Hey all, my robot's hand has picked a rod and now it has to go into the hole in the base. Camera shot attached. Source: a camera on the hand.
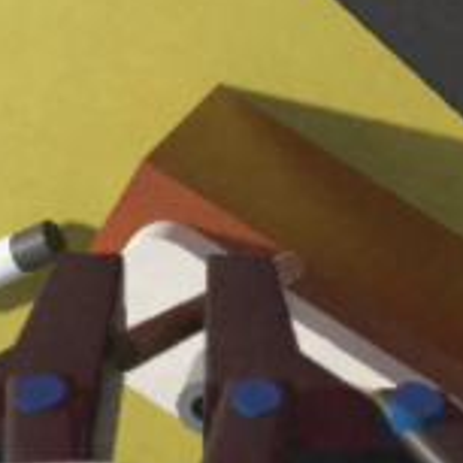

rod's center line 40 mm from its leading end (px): [163, 332]
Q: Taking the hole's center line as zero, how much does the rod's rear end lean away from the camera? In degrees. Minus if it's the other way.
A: -2
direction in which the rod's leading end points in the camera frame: [0.49, -0.07, 0.87]
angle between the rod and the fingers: 35 degrees
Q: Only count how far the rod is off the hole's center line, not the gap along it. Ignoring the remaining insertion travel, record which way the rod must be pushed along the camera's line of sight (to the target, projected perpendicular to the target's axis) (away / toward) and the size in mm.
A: Away, 36.0 mm
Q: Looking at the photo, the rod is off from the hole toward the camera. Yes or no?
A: Yes
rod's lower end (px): [292, 265]
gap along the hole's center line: 9.2 mm
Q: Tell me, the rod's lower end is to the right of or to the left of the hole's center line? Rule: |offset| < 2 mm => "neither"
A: right
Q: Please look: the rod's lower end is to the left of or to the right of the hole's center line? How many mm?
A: right, 7.5 mm
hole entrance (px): [205, 408]
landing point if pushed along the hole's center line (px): [296, 245]
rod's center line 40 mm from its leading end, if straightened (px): [265, 388]
